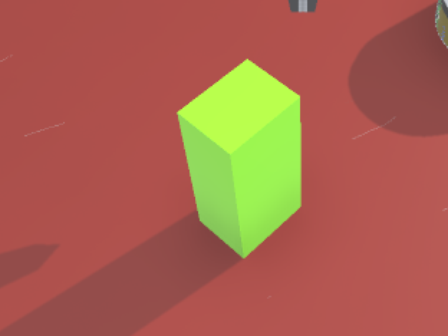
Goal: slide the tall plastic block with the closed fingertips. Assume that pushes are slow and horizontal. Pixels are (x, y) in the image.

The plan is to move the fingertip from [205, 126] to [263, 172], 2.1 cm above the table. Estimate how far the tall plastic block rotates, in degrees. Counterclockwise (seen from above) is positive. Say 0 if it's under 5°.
-33
